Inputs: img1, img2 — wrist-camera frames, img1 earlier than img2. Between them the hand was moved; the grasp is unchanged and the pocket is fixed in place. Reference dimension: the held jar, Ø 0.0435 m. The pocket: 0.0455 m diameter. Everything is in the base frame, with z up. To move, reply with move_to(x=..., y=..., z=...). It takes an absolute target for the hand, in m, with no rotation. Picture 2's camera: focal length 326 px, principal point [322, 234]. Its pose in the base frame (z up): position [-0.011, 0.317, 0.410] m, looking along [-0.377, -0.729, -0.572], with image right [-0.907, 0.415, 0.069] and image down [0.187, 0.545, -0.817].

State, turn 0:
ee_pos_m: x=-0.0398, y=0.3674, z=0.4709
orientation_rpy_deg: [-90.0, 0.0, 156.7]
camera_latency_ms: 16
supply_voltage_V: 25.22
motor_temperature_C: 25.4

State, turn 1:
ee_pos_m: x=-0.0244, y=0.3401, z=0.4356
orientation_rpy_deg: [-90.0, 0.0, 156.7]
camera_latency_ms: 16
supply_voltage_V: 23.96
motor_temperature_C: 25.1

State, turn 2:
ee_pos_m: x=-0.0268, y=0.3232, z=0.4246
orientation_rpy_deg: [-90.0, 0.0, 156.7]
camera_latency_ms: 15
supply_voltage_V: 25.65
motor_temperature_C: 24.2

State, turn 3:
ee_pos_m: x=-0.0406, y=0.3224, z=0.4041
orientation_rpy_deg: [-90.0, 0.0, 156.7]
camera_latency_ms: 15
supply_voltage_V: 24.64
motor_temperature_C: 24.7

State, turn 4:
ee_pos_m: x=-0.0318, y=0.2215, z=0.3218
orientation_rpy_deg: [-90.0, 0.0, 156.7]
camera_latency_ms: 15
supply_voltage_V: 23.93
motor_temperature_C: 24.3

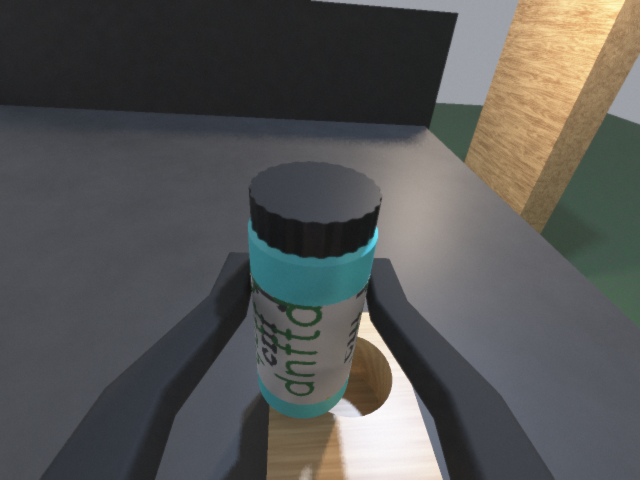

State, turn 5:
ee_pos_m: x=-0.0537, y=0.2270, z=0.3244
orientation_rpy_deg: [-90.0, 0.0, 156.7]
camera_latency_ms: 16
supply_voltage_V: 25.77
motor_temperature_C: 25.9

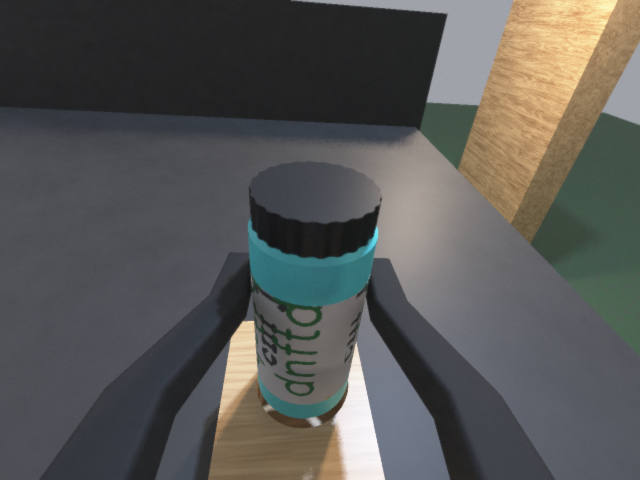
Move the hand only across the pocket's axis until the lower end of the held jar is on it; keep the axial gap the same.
move_to(x=-0.0537, y=0.2271, z=0.3244)
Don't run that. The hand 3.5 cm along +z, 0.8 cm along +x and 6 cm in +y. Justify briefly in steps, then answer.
Now at x=-0.0537, y=0.2270, z=0.3244
Move by x=0.0080, y=0.0600, z=0.0350
x: -0.0537 + 0.0080 = -0.0457
y: 0.2270 + 0.0600 = 0.2870
z: 0.3244 + 0.0350 = 0.3594
Answer: move_to(x=-0.0457, y=0.2870, z=0.3594)
